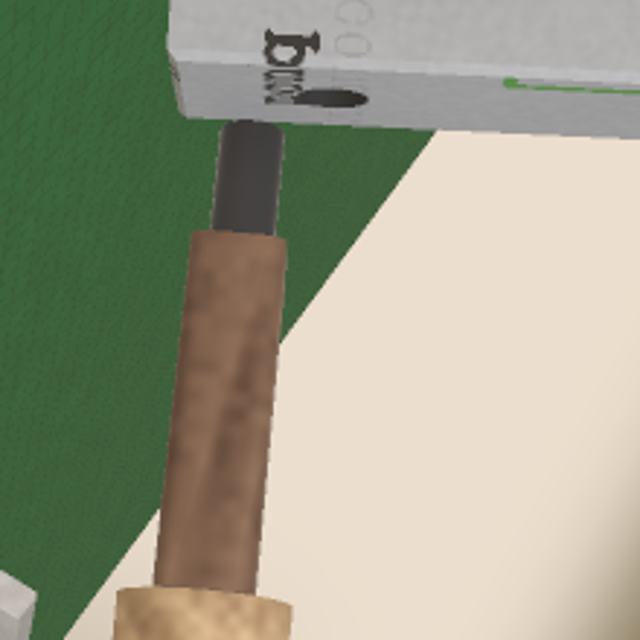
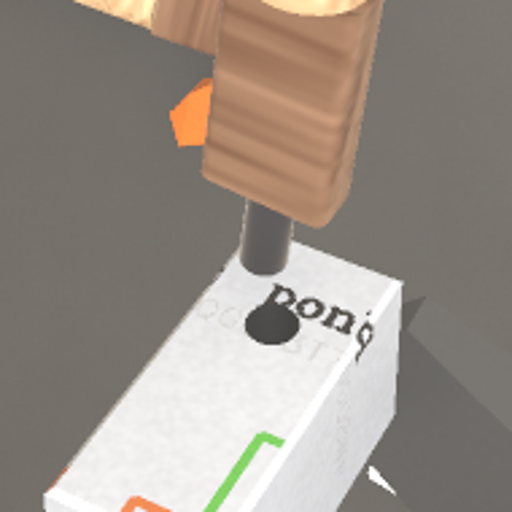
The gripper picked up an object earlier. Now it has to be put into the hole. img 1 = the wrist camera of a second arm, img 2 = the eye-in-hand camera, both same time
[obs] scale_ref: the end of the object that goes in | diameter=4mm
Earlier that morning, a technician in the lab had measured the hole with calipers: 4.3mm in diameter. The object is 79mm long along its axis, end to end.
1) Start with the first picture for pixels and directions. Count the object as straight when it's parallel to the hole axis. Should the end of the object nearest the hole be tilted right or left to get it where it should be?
left
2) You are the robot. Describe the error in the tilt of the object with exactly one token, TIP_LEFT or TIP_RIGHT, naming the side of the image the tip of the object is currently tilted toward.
TIP_RIGHT
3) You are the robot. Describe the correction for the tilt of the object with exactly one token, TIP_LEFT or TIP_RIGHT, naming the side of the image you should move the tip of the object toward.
TIP_LEFT
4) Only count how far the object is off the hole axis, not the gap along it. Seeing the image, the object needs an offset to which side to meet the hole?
The right
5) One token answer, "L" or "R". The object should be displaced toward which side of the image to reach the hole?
R
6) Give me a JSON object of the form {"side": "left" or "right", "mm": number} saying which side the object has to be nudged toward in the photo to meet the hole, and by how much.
{"side": "right", "mm": 4.7}
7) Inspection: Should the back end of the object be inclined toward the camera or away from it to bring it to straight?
The back end should be inclined 5.5° away from the camera.
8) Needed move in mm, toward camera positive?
3.4 mm
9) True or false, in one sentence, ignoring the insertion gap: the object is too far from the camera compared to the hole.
True, it is too far from the camera.
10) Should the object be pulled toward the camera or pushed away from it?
pulled
